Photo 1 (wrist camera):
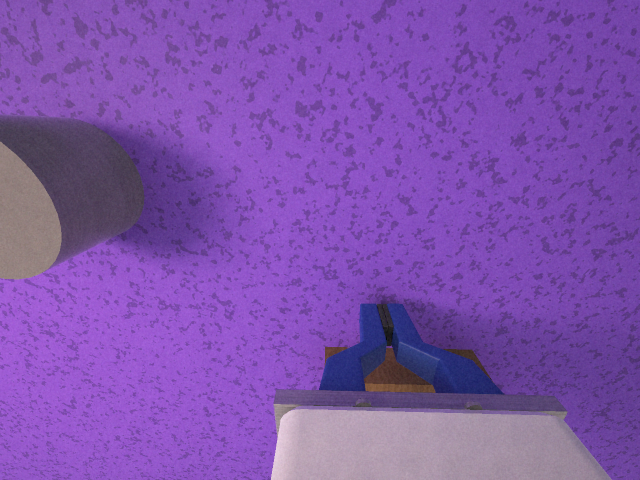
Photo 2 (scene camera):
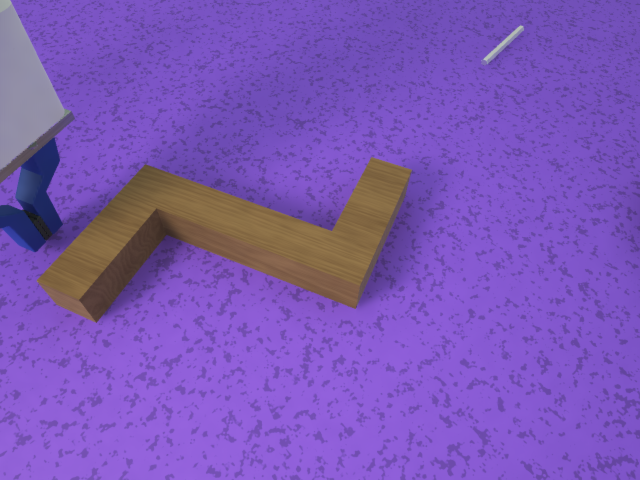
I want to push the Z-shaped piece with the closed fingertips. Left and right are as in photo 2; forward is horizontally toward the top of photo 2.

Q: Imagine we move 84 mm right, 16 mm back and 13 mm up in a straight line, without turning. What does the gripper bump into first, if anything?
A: The Z-shaped piece
